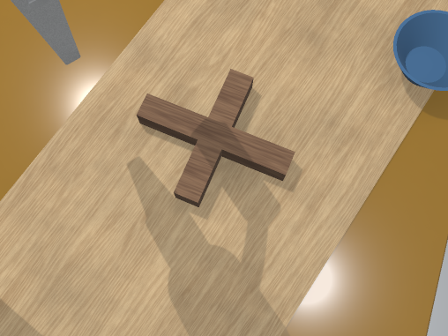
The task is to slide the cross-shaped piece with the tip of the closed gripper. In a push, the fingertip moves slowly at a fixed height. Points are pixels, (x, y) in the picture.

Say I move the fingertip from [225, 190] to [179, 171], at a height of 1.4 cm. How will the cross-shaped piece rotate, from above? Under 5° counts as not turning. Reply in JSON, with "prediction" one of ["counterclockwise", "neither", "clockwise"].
{"prediction": "clockwise"}
